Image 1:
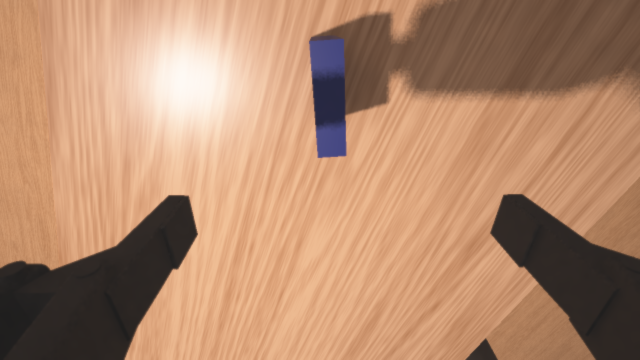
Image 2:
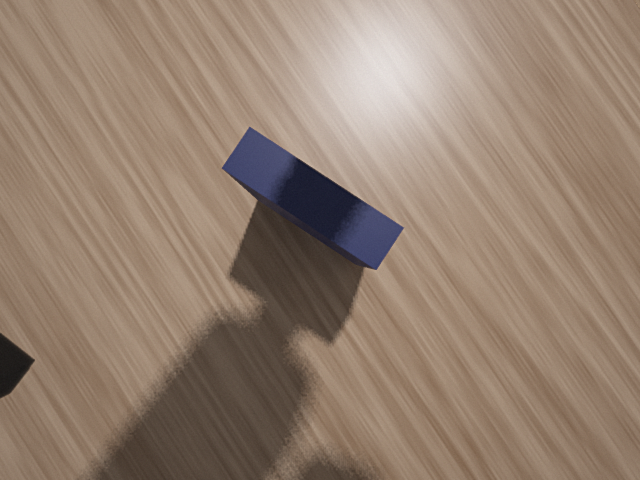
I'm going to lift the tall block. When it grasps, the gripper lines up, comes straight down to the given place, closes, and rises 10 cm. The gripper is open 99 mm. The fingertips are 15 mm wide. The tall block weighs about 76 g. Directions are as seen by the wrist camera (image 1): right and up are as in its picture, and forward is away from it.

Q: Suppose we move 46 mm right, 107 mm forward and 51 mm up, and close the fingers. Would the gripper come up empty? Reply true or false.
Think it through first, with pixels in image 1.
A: Open fingertips: (327, 123) and (469, 123)
Their height above the table: 41 mm
Way in: a finger hits the tall block at (329, 155).
Answer: true

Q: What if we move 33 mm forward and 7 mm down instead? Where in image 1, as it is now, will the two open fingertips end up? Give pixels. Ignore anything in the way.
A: (226, 222) and (450, 221)

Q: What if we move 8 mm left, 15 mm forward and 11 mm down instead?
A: (191, 240) and (451, 239)

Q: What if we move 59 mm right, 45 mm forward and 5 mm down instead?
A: (358, 214) and (563, 213)

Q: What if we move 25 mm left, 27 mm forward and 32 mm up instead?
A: (161, 129) and (398, 130)
